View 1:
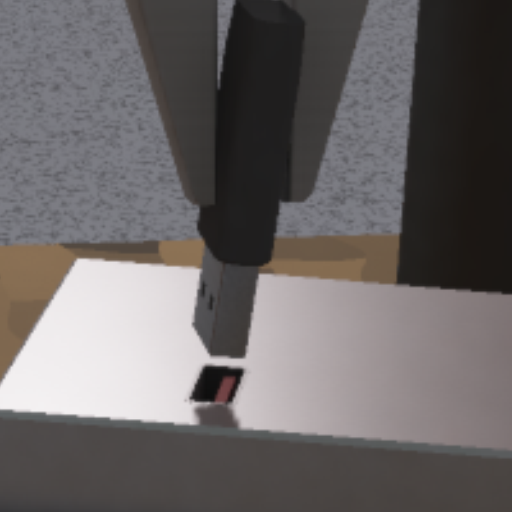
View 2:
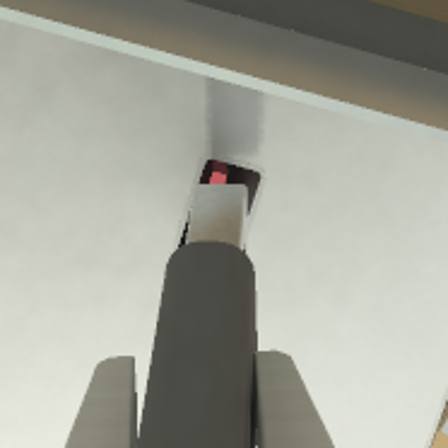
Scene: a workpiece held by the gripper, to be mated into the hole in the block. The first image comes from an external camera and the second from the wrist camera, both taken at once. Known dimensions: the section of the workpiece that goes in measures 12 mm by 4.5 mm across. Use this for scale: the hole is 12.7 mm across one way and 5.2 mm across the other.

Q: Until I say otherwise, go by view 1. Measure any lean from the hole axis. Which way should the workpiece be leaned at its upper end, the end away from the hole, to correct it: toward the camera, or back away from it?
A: Toward the camera
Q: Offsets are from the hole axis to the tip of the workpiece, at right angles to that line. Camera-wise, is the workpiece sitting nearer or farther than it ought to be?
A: nearer
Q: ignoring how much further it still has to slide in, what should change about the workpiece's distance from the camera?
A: make it farther
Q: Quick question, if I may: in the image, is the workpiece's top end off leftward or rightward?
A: It is off 4° rightward.
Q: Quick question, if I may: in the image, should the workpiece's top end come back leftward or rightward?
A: It should come back 4° leftward.
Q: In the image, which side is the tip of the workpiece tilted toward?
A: Left
